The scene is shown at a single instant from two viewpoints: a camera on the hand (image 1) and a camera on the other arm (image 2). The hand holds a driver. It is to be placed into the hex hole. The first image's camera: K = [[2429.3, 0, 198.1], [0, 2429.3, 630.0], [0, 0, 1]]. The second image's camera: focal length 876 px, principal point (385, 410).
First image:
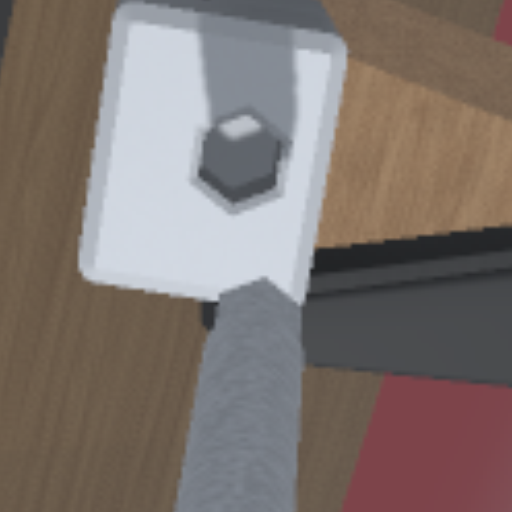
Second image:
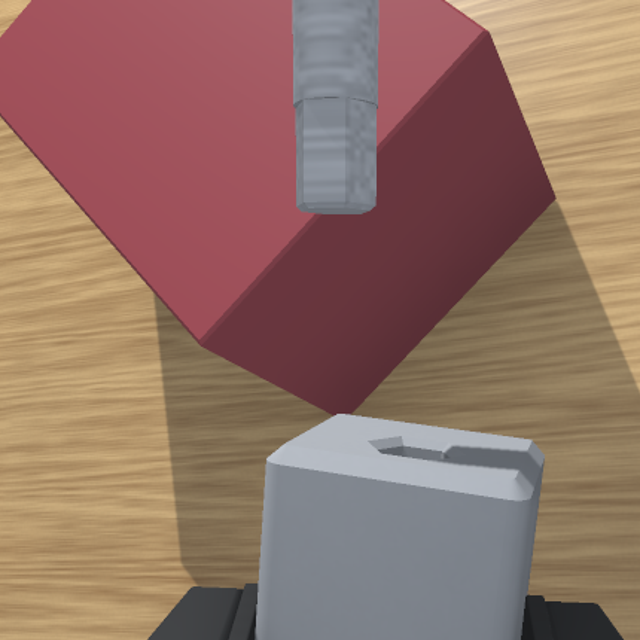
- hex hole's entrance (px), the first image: (240, 161)
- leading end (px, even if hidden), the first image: (257, 321)
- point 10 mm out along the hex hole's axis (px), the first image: (242, 178)
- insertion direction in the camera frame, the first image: [0.00, -0.34, 0.94]
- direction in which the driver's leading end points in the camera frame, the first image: [0.06, -0.41, 0.91]
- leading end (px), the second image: (335, 211)
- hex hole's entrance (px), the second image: (416, 447)
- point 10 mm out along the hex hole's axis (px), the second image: (425, 353)
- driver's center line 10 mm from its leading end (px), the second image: (335, 106)
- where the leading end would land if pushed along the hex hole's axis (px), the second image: (318, 439)
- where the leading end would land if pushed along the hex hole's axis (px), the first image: (250, 268)
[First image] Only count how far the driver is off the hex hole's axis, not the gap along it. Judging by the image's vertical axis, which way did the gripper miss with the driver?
Down
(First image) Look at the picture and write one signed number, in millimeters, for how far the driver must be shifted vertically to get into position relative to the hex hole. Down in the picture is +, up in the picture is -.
-10.2 mm
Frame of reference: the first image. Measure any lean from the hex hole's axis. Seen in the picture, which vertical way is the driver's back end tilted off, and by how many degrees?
Down, 5°
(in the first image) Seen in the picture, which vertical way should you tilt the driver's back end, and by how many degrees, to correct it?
Up, 5°
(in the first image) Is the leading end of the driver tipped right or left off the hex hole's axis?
right
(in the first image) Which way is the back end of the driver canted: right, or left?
It's canted left.
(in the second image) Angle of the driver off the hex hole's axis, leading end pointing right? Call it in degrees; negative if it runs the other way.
5
